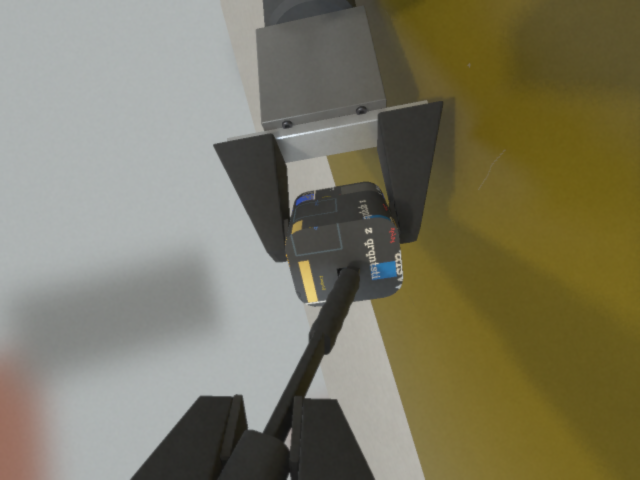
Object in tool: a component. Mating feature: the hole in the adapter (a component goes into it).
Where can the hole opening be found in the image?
(344, 273)
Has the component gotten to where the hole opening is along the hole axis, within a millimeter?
Yes
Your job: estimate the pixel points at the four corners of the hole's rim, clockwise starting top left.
(336, 268), (350, 266), (351, 277), (338, 279)
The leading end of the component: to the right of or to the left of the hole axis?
Right
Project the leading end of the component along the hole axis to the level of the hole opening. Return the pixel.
(353, 269)
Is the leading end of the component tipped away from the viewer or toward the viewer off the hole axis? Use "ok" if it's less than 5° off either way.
ok
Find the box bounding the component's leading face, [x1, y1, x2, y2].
[348, 265, 359, 276]
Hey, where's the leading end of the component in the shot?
(354, 271)
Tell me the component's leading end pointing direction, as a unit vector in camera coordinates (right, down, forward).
[0.34, -0.48, 0.80]
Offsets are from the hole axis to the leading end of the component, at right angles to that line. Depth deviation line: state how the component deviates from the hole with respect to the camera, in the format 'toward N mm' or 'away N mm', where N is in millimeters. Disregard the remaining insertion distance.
toward 1.1 mm
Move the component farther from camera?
Yes
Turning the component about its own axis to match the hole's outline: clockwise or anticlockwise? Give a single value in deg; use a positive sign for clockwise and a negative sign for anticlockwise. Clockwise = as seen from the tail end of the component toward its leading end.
-10
